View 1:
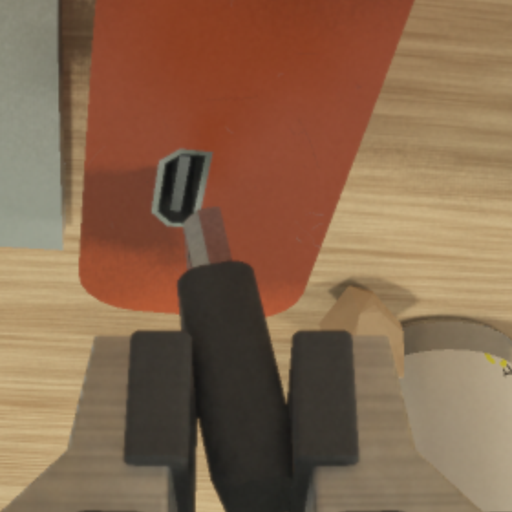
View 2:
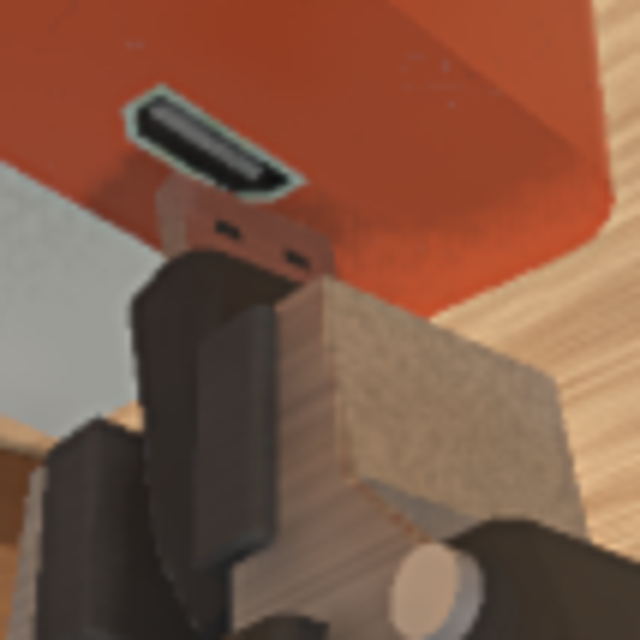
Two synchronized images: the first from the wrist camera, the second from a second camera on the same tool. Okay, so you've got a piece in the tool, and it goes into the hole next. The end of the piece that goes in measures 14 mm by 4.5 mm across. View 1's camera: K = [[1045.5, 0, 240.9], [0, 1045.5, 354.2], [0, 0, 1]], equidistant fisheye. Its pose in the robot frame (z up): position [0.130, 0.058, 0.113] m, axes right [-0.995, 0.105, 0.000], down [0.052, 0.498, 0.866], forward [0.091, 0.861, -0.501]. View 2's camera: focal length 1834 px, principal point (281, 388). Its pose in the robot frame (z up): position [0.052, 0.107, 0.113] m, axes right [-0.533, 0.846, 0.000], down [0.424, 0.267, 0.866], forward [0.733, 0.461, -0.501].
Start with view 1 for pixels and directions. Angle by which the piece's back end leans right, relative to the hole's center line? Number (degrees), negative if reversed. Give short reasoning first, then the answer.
Tip at (202, 241)
30 mm back along its center line: (250, 458)
If it were straight, that would be at (197, 461)
The difference has a component of 53.2 px right
At about 9.0 px/mm, that's 53.2 / 9.0 = 5.9 mm
Its back end leans asin(5.9 / 30) = 11° that way, so its tip points left
=> 11
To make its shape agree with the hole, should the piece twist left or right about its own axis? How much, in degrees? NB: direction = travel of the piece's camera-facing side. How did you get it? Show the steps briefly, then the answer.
Across its tip, its midline runs from (184, 244) to (220, 238)
Matched to the hole, that would run from (184, 242) to (219, 239)
So it's rolled about 9° left
=> 9 degrees right
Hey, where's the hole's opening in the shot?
(179, 189)
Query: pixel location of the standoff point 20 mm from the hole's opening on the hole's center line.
(174, 320)
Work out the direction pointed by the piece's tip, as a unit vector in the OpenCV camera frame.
[-0.20, -0.86, 0.47]
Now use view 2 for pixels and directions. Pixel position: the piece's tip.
(236, 220)
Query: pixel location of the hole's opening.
(207, 151)
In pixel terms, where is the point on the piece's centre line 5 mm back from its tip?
(245, 271)
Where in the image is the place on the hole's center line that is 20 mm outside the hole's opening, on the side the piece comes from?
(201, 378)
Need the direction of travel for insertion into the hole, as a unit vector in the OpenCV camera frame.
[0.00, -0.87, 0.50]
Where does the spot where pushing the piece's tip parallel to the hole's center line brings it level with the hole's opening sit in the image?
(237, 134)
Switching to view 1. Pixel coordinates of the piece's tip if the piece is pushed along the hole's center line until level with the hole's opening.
(203, 192)
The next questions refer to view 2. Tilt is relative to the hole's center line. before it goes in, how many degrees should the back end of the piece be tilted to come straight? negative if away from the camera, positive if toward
-8°
